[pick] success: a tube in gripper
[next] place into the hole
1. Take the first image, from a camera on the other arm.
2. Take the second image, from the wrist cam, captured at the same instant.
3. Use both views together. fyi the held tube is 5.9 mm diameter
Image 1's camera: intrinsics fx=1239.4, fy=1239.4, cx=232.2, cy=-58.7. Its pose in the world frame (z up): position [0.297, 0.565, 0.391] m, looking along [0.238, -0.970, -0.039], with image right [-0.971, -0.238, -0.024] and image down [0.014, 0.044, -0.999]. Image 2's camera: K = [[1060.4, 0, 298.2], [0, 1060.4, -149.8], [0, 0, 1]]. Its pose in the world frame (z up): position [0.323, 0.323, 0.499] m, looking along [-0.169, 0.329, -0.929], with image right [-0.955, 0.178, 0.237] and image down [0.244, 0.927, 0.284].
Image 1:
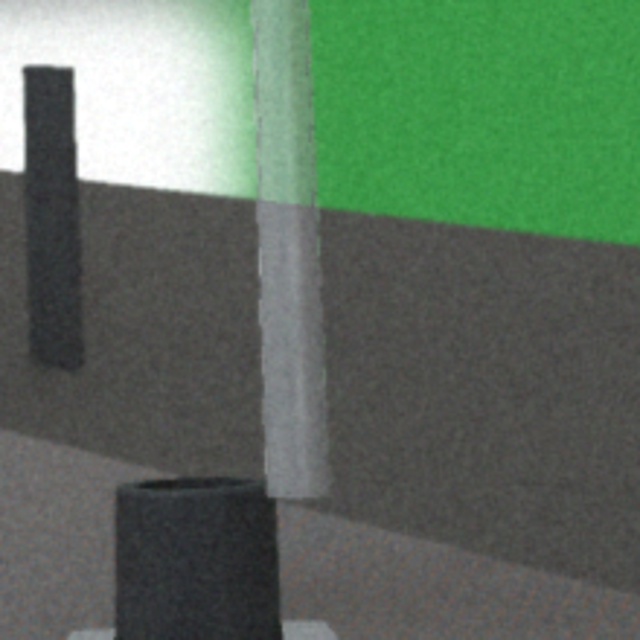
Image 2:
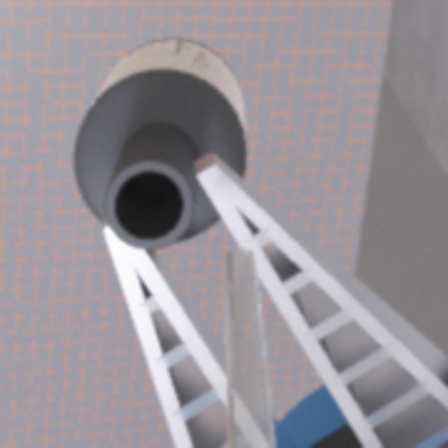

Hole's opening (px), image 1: (195, 483)
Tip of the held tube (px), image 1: (298, 494)
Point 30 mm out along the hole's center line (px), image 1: (188, 192)
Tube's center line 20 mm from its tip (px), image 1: (290, 268)
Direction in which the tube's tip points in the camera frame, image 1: [0.02, 0.95, -0.32]
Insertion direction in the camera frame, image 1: [0.03, 0.95, -0.32]
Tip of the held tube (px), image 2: (240, 262)
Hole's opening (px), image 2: (149, 205)
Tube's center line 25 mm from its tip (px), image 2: (243, 316)
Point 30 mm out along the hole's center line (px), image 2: (135, 263)
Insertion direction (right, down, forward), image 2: [-0.07, 0.03, 1.00]
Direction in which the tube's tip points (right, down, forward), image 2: [-0.08, 0.04, 1.00]
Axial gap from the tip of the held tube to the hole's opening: 0.000 m
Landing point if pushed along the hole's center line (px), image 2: (240, 262)
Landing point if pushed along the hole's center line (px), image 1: (298, 497)
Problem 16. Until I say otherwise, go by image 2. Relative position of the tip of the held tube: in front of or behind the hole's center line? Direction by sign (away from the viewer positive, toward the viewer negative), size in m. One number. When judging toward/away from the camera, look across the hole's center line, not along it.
0.009
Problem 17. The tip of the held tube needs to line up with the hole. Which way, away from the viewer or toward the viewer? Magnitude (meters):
0.009 m toward
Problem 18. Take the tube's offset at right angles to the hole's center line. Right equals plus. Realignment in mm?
-18 mm
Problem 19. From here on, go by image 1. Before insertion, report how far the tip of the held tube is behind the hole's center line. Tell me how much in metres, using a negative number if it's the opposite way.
-0.017
